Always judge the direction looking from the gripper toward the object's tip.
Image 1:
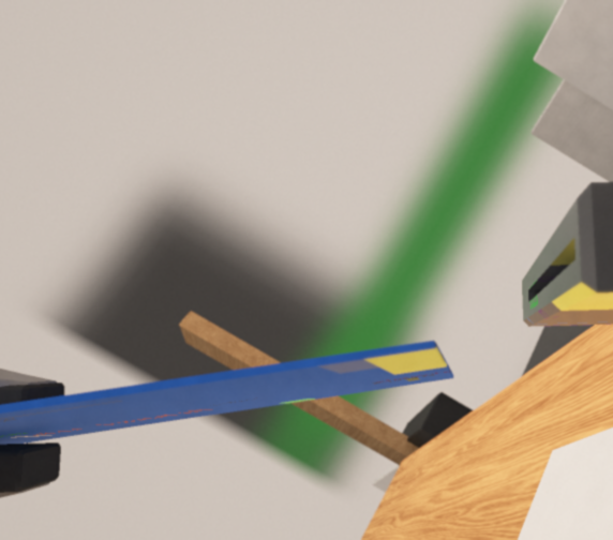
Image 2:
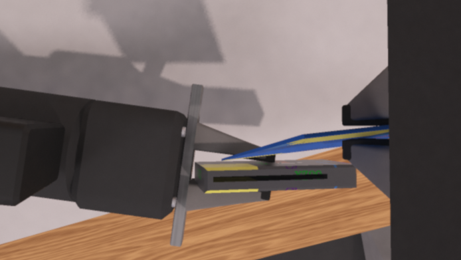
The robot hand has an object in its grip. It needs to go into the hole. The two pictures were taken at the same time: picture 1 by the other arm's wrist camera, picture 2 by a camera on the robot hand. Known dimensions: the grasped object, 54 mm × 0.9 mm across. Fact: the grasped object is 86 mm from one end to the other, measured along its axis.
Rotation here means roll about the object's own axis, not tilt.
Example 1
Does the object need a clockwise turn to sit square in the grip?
Yes
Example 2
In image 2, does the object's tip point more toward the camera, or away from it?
Away
